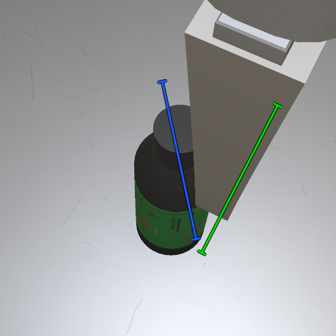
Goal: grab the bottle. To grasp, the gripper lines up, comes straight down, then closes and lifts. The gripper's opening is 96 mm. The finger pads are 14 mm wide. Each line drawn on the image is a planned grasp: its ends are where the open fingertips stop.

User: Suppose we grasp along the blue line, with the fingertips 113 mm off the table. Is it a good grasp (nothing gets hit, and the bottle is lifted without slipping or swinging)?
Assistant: Yes.
